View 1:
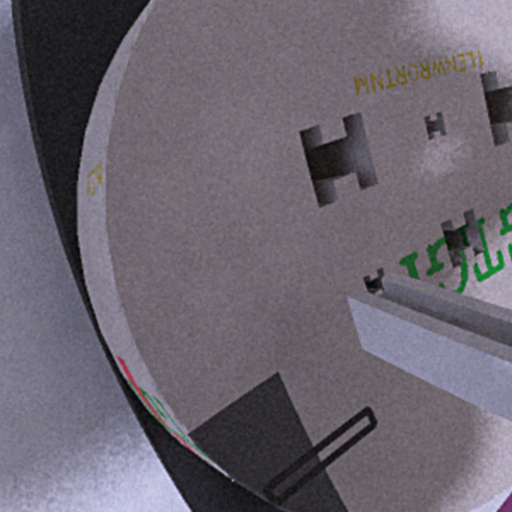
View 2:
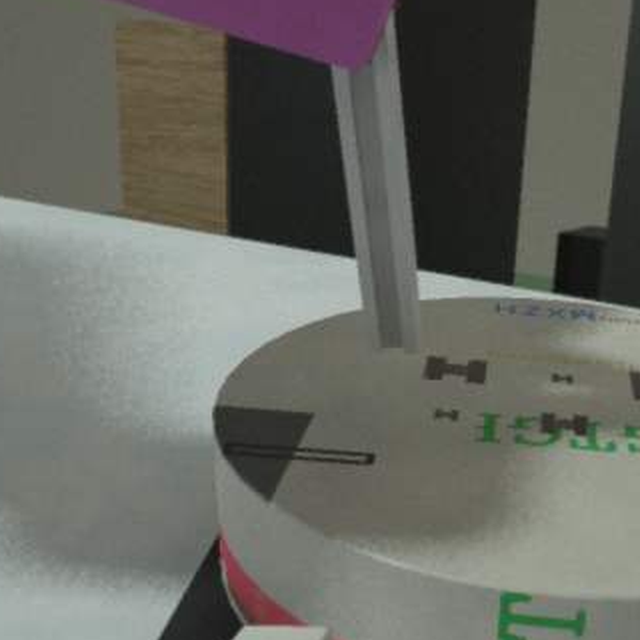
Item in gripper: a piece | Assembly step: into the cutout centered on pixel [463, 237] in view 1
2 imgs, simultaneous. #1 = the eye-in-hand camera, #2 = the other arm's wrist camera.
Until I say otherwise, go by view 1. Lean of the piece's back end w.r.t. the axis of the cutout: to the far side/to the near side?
near side
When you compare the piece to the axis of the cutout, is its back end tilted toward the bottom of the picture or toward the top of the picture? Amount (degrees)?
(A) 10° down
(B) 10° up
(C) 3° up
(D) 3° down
A
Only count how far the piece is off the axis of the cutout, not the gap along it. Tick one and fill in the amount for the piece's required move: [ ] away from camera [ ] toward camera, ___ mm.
Away from camera, 27 mm
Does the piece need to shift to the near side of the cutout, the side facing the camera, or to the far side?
far
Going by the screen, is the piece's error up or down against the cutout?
The error is down on the screen.
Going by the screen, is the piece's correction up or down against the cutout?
The correction is up on the screen.
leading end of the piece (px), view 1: x=377, y=310
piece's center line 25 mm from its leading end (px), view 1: x=500, y=359
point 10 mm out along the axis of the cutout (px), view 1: x=502, y=236
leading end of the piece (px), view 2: x=396, y=342
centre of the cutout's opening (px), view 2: x=565, y=424
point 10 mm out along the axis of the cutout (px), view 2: x=571, y=370
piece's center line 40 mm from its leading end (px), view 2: x=368, y=93
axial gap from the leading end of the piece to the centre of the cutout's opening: 12 mm
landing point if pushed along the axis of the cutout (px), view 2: x=394, y=409
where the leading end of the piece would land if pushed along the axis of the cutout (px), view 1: x=333, y=306
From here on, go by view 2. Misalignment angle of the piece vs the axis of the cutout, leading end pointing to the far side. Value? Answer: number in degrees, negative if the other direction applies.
8
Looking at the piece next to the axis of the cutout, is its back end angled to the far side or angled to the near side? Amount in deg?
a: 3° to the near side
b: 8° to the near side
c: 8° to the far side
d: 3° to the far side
b
